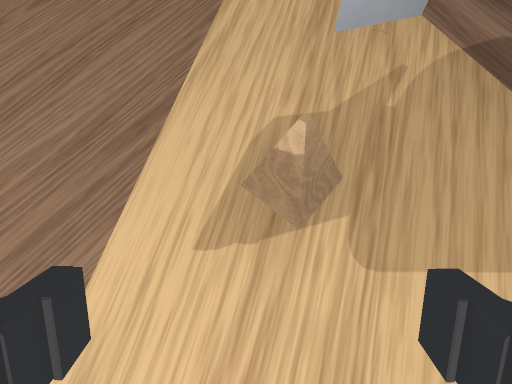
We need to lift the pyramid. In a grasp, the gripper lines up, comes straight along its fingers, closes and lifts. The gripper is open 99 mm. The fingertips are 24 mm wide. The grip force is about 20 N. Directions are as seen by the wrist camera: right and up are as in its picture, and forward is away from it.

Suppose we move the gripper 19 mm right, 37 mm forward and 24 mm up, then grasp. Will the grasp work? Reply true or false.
false

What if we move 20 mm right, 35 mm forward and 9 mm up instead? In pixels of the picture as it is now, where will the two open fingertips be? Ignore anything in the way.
(181, 251) and (432, 253)
